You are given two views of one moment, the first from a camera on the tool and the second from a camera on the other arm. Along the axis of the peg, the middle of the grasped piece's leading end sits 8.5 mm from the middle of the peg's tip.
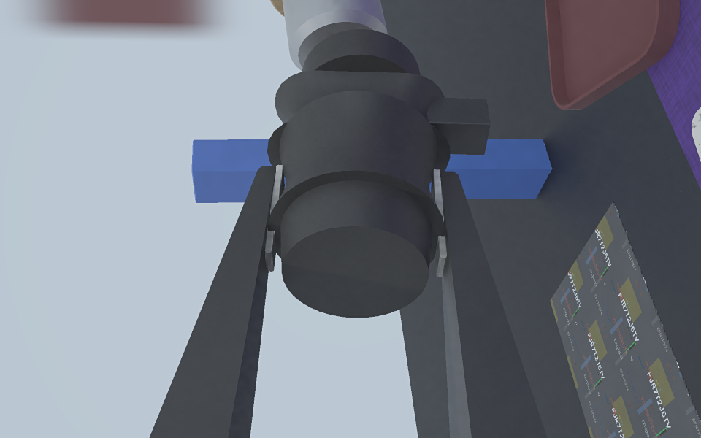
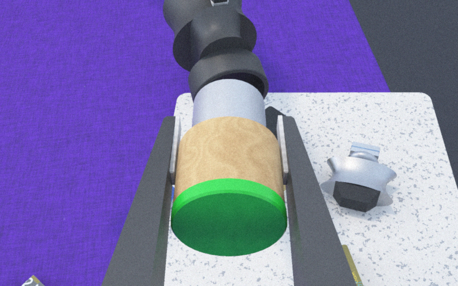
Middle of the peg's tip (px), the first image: (340, 52)
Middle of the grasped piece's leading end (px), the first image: (360, 80)
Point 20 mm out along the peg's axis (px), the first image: (351, 116)
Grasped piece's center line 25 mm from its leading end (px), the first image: (358, 148)
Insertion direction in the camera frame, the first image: [-0.14, -0.87, 0.47]
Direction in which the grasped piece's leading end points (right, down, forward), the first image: [0.03, -0.73, 0.68]
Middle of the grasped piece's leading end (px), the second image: (231, 96)
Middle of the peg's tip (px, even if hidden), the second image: (229, 103)
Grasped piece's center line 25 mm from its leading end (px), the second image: (216, 48)
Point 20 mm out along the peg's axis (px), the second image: (229, 68)
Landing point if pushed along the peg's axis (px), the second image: (231, 111)
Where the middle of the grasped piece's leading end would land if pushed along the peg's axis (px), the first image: (355, 53)
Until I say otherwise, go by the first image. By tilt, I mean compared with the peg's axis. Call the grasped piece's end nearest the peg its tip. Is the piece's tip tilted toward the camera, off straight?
No.
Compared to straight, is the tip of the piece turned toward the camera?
No
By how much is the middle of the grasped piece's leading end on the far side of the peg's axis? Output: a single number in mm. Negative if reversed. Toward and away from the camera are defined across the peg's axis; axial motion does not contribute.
1.7
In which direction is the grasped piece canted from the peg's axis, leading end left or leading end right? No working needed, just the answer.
Right
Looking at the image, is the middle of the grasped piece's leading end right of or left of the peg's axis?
Right
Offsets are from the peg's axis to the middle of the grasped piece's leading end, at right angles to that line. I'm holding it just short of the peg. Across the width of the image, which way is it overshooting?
To the right.
